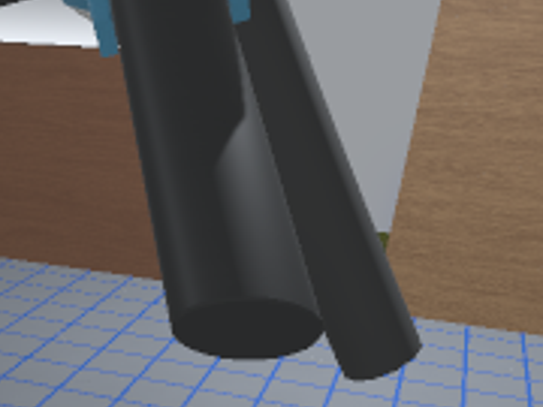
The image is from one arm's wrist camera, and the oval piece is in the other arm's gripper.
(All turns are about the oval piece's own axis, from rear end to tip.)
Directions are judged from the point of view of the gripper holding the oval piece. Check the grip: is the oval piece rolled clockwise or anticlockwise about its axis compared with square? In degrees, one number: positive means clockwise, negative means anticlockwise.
-28.7
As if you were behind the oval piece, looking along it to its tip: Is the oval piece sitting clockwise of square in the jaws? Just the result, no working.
No
